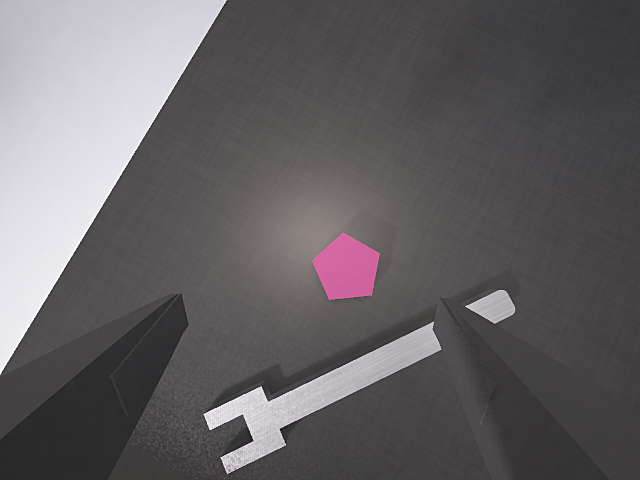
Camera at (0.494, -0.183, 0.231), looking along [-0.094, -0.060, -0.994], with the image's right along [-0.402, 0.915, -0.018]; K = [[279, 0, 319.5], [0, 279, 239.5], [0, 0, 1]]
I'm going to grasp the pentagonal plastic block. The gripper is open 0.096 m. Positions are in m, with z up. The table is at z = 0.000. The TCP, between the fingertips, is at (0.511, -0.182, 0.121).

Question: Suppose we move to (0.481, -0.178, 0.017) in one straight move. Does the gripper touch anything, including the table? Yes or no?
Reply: No

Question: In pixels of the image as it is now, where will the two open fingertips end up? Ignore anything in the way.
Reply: (274, 256) and (400, 258)

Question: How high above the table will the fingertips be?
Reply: 0.017 m

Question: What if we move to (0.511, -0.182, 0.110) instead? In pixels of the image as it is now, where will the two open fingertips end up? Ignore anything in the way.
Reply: (198, 306) and (424, 310)

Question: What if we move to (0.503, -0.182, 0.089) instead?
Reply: (223, 286) and (415, 289)

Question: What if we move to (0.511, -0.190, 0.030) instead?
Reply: (239, 287) and (374, 289)

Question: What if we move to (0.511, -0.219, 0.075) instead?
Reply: (168, 271) and (340, 273)
